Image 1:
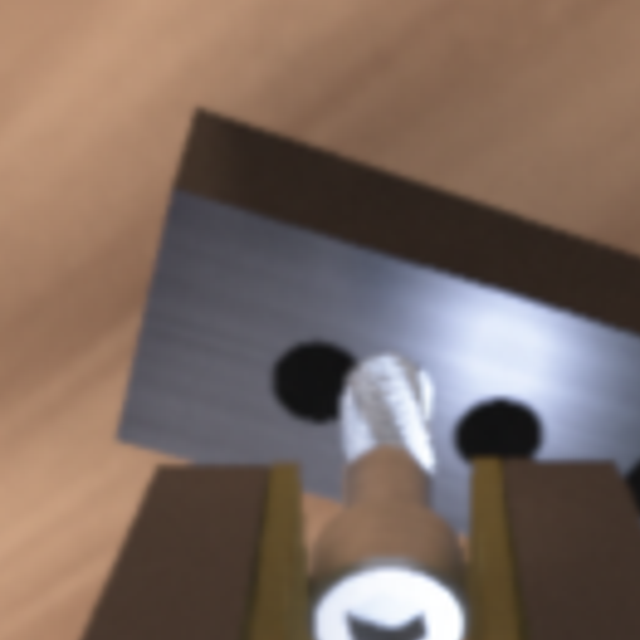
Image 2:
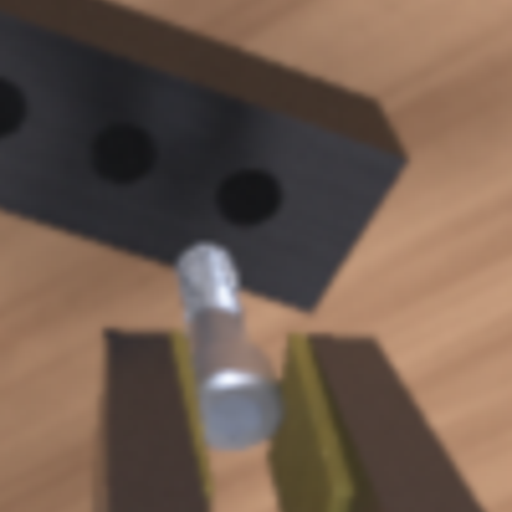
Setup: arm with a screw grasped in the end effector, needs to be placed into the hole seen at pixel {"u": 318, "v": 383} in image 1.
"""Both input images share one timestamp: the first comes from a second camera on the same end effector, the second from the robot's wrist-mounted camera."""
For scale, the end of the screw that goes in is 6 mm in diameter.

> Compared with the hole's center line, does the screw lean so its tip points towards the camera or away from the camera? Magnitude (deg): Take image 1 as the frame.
0°

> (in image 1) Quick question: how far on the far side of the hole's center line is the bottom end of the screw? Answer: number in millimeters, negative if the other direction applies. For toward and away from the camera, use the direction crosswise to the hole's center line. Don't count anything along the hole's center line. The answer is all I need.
-4.7

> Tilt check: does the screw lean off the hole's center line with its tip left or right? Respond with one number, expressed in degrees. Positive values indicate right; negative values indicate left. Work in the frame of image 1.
0
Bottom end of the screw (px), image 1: (387, 388)
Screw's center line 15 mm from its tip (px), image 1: (387, 519)
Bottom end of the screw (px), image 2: (203, 268)
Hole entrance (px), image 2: (249, 198)
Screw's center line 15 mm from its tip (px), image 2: (221, 352)
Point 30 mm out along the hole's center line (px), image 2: (296, 363)
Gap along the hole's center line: 7.8 mm
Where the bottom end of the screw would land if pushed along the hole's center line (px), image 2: (195, 230)
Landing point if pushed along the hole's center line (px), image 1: (387, 332)
